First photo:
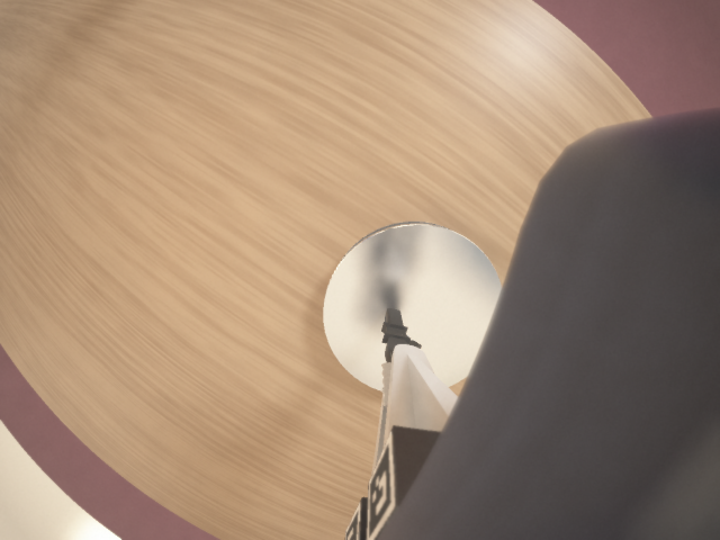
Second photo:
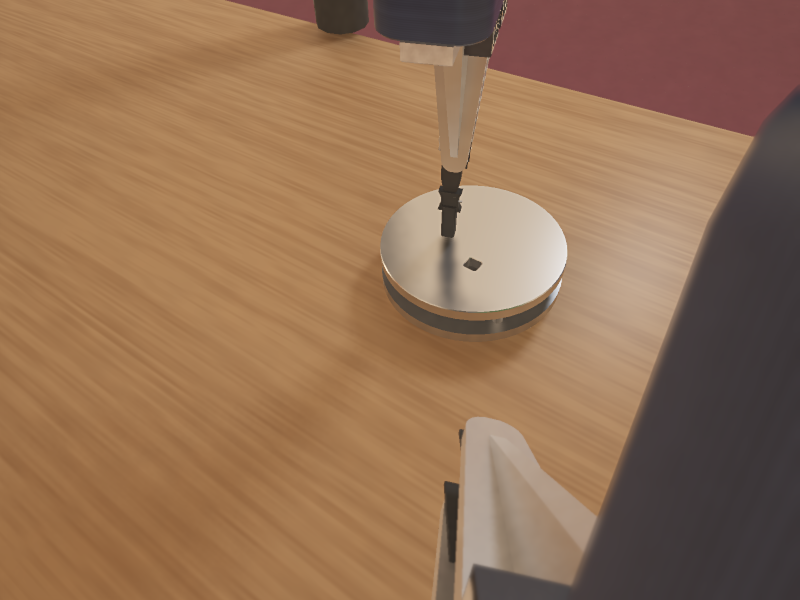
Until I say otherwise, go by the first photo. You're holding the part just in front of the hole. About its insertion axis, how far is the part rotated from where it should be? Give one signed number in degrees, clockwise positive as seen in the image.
-22°

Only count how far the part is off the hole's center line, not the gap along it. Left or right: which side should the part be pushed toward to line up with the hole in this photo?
right

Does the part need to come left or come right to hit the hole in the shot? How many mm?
Right, 7.2 mm

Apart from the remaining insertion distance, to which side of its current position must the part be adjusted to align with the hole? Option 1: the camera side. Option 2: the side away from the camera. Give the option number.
2

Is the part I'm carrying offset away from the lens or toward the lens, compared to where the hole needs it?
It's offset toward the lens.
